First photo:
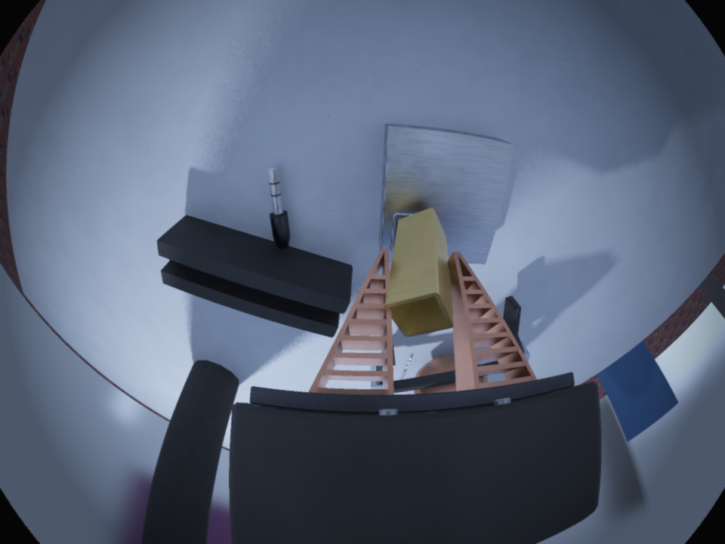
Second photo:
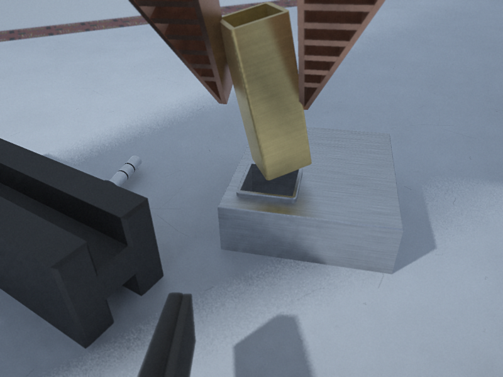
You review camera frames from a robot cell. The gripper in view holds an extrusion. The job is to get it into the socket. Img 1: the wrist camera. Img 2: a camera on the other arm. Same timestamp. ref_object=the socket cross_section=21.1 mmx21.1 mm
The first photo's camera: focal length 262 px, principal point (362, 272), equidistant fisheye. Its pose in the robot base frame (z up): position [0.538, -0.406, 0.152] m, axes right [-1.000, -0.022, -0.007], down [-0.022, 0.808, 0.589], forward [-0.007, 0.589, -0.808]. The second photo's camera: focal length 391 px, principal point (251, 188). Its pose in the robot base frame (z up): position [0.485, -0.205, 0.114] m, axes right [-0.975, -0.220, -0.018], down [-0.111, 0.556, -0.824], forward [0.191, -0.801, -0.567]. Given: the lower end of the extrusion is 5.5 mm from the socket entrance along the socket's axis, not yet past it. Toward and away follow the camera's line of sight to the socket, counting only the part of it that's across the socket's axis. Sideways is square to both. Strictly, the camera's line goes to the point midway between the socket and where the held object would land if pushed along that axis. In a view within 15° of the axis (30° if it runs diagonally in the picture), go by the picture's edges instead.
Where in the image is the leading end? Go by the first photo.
(422, 229)
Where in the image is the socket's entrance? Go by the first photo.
(413, 234)
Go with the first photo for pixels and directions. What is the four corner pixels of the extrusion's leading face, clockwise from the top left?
(397, 220), (433, 207), (446, 238), (412, 249)
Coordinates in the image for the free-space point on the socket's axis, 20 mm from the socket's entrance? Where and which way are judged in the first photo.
(420, 254)
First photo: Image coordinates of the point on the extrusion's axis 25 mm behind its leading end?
(422, 258)
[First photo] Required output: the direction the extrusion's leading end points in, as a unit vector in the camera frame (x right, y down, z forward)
[0.19, -0.65, 0.73]
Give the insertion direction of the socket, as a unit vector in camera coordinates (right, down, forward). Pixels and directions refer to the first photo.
[0.01, -0.59, 0.81]
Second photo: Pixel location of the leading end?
(281, 160)
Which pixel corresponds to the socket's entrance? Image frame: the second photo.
(270, 178)
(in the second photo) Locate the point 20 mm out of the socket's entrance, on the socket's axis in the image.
(271, 135)
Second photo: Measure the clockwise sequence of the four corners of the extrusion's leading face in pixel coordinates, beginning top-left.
(251, 157), (293, 142), (313, 163), (267, 181)
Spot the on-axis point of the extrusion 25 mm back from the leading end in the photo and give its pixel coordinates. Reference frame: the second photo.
(270, 107)
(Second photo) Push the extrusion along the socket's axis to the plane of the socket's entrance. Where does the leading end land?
(280, 171)
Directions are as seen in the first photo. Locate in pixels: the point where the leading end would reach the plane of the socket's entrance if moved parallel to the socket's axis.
(420, 224)
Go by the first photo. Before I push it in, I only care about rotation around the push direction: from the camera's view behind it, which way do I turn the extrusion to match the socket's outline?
Clockwise
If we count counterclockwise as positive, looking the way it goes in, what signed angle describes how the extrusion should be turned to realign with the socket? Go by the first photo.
-31°
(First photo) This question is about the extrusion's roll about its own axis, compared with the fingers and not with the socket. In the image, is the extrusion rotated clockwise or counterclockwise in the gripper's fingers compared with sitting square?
counterclockwise
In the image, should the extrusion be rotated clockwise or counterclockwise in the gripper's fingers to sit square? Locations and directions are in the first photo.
clockwise
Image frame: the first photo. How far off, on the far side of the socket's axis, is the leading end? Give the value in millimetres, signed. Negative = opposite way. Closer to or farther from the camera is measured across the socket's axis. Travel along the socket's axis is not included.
-4.4
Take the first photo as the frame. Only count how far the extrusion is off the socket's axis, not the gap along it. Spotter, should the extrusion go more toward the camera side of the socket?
No
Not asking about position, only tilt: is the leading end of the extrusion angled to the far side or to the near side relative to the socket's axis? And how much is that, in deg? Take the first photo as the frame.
1° to the near side
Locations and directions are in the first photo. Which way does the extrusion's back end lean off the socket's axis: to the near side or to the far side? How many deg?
1° to the far side
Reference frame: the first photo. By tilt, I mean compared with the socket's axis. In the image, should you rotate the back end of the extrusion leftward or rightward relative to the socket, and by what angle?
Rightward, 12°
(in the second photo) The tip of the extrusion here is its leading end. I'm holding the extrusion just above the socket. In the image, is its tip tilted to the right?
Yes
